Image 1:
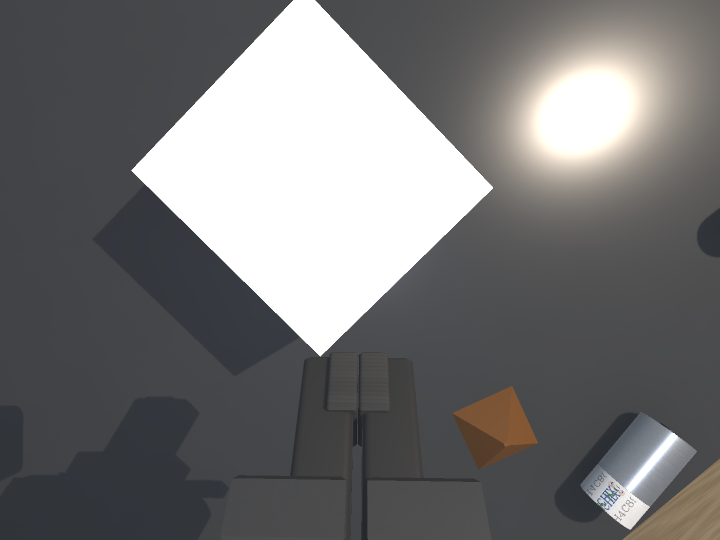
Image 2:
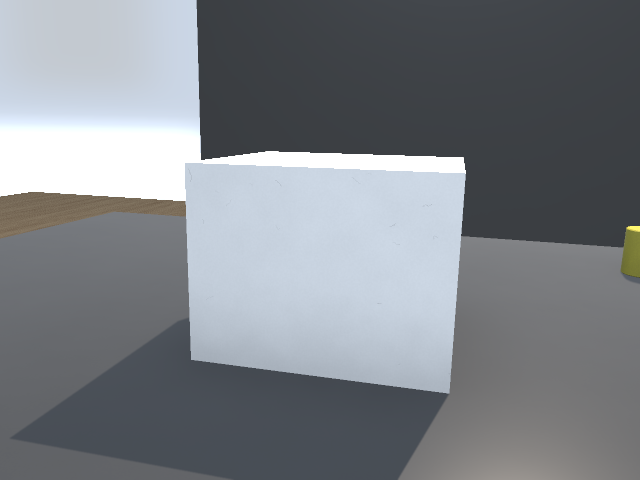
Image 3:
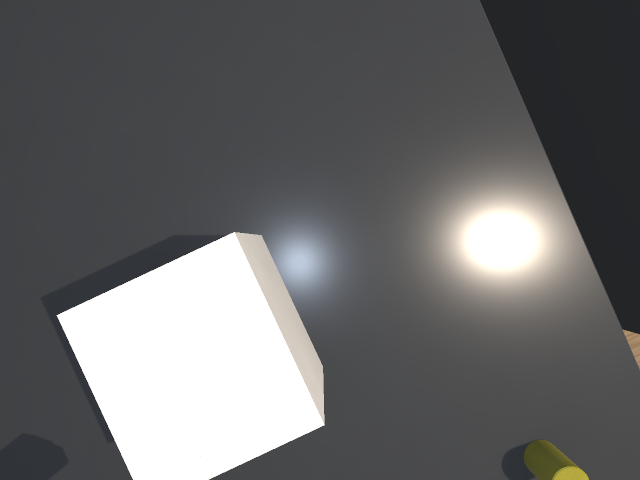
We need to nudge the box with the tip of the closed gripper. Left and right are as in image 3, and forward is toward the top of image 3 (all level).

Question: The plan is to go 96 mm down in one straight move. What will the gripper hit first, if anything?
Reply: The box
